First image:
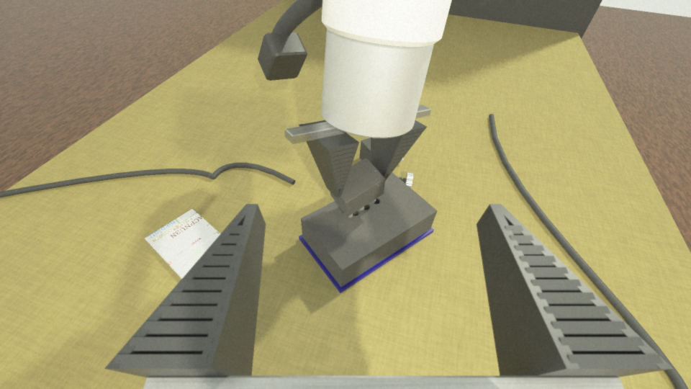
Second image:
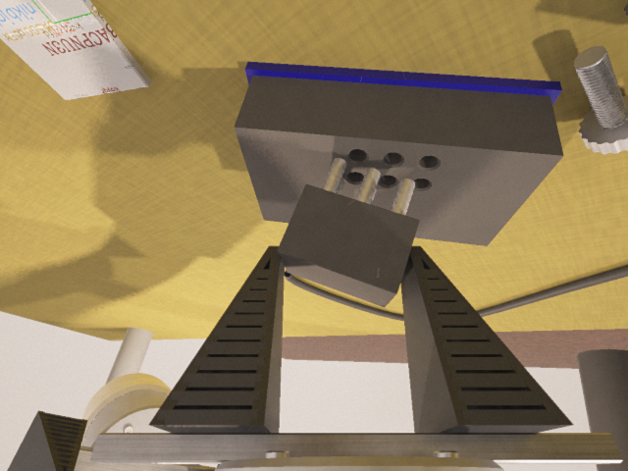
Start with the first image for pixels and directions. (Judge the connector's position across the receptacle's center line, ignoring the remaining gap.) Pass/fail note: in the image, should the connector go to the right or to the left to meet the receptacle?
To the right

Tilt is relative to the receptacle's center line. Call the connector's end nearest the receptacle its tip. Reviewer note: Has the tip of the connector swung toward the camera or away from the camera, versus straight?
The tip has swung 14° away from the camera.

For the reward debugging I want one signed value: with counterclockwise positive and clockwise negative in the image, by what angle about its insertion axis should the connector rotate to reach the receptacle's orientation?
2°

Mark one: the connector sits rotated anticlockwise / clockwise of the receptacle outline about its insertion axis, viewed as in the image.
clockwise

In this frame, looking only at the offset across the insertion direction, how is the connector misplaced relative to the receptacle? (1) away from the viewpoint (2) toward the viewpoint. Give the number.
2

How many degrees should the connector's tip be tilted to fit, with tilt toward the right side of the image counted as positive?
-4°
